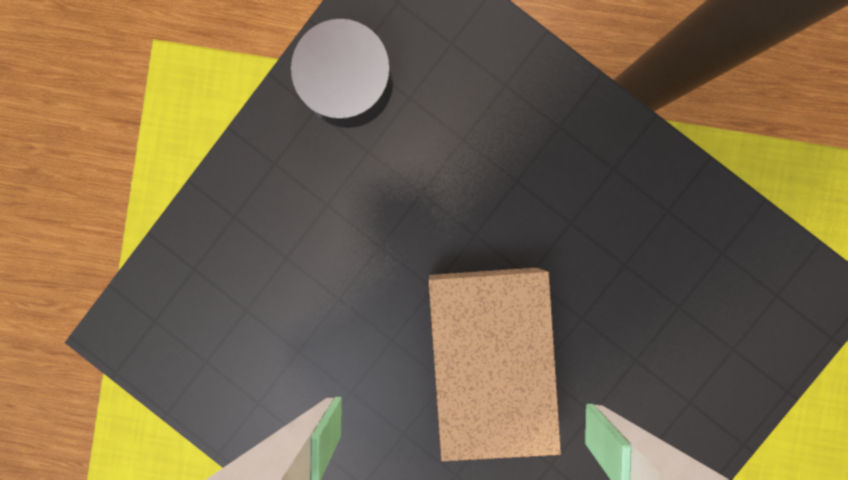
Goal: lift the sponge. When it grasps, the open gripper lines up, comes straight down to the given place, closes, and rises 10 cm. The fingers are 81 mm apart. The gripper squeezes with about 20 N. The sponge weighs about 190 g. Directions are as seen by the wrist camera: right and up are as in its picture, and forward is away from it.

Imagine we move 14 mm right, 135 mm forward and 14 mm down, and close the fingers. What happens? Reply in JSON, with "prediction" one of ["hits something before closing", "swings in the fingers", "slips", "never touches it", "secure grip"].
{"prediction": "hits something before closing"}
